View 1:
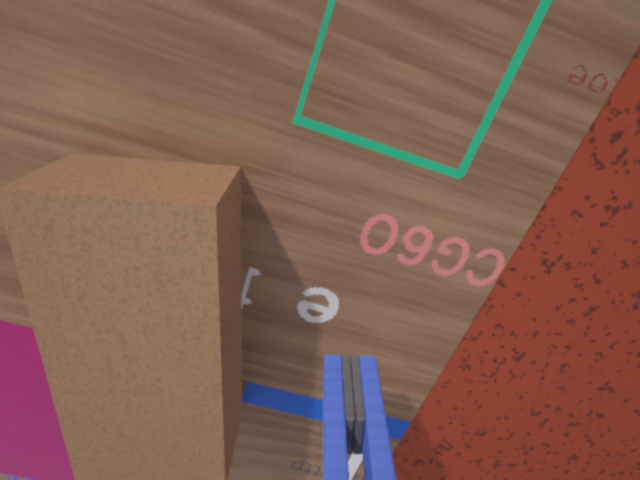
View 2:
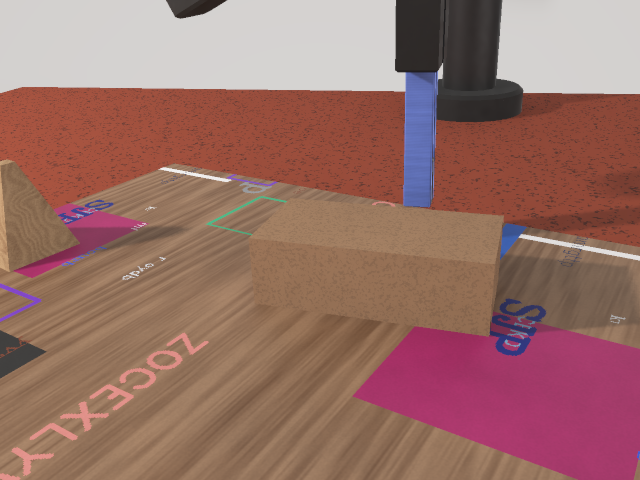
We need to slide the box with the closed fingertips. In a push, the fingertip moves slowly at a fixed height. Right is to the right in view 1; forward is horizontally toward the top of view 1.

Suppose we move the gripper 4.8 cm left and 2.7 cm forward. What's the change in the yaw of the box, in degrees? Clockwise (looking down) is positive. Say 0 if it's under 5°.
-25
